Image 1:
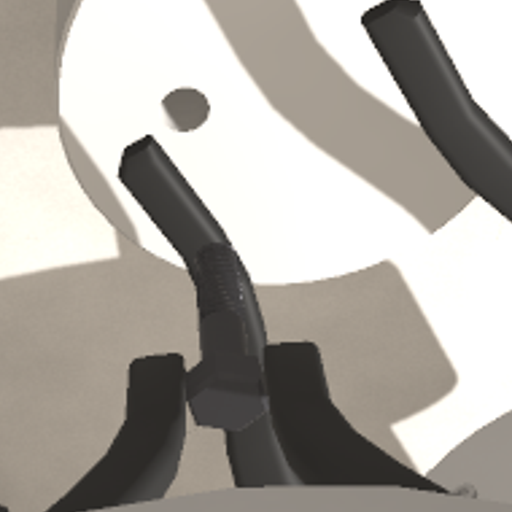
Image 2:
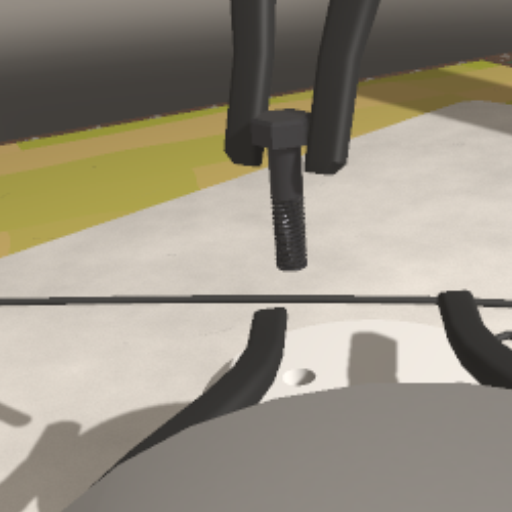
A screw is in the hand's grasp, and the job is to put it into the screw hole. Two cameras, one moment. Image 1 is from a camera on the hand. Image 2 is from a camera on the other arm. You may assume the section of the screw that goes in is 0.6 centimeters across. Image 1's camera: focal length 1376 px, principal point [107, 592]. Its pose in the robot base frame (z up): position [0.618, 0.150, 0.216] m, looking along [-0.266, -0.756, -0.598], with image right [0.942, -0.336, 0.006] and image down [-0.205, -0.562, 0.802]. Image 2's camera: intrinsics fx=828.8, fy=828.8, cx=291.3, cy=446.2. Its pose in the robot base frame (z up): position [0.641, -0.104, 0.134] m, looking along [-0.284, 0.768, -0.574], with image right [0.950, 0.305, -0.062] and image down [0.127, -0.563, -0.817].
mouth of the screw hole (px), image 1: [184, 110]
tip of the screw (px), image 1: [216, 258]
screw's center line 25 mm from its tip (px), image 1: [227, 394]
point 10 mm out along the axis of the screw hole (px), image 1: [187, 153]
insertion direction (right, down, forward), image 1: [-0.01, -0.80, 0.60]
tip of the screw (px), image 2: [291, 265]
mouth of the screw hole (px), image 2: [299, 376]
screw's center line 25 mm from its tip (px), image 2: [282, 126]
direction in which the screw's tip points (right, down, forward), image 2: [0.06, 0.82, 0.57]
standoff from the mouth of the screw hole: 27 mm
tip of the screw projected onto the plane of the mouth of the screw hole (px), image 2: [300, 389]
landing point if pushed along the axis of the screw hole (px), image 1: [206, 134]
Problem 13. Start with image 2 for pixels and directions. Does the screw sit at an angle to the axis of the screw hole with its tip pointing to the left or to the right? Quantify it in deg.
0 degrees
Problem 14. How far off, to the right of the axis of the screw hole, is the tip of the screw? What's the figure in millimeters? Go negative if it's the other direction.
0
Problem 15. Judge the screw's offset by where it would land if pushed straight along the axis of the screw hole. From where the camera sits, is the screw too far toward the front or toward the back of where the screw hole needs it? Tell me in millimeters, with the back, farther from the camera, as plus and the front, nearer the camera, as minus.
-5 mm
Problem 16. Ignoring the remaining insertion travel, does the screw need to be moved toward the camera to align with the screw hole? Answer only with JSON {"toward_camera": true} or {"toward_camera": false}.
{"toward_camera": false}
